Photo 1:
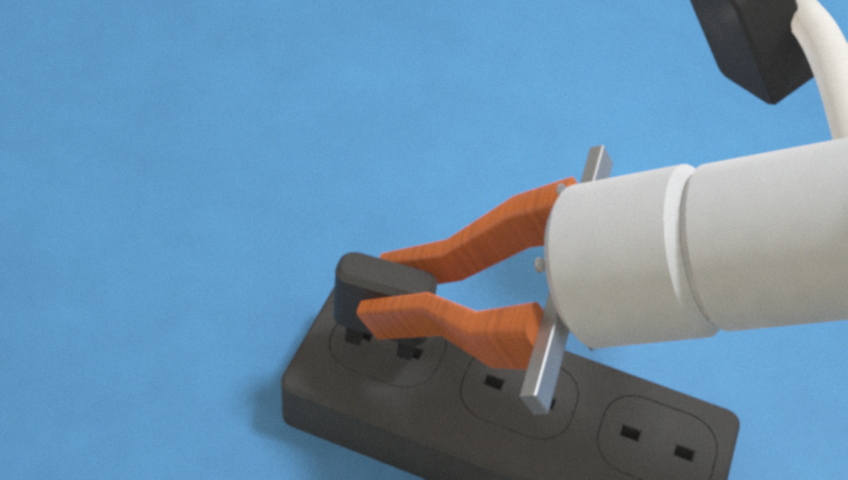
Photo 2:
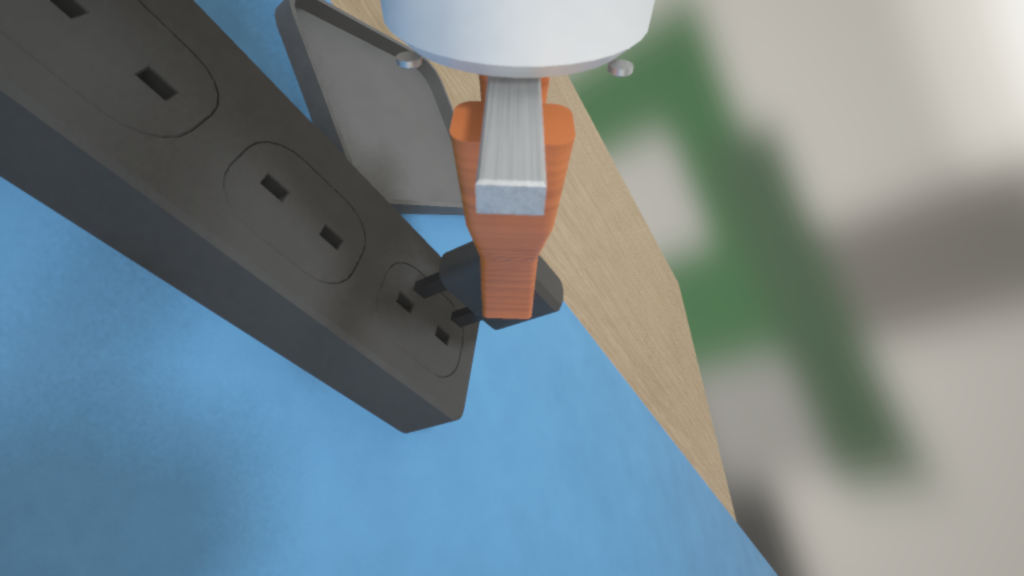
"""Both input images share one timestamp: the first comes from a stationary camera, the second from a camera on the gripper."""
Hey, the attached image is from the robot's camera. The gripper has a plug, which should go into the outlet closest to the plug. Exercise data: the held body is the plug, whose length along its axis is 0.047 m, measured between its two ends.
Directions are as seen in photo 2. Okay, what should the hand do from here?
Roll the plug 5.1° clockwise, as seen from its tail end. Shift the plug 3.0 mm down in the image and 5.9 mm towards the camera. Then push it straight in.

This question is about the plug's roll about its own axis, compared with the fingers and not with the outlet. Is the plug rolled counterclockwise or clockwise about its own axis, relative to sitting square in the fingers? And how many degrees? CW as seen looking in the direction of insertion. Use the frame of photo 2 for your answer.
counterclockwise, 0.2°
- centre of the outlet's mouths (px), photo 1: (387, 342)
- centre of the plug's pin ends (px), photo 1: (379, 348)
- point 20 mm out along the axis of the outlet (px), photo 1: (390, 313)
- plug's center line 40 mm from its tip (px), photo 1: (385, 284)
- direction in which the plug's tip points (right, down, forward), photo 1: [-0.09, 0.68, 0.73]
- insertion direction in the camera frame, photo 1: [-0.08, 0.64, 0.76]
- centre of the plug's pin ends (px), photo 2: (437, 305)
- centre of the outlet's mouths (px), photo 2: (424, 319)
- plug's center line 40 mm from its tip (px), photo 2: (522, 274)
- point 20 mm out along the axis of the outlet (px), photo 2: (465, 303)
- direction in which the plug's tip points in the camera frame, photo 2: [-0.83, 0.30, 0.47]
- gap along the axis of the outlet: 3.8 mm
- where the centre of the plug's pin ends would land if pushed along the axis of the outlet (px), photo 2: (430, 308)
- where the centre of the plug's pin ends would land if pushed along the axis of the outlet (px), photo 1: (378, 353)

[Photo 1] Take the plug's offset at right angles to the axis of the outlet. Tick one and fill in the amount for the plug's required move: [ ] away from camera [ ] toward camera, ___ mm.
Away from camera, 5.8 mm

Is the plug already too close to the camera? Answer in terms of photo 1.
Yes

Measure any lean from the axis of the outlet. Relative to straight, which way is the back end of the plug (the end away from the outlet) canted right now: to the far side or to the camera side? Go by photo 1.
Far side

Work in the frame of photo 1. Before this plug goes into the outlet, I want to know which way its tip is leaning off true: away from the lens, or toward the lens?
Toward the lens
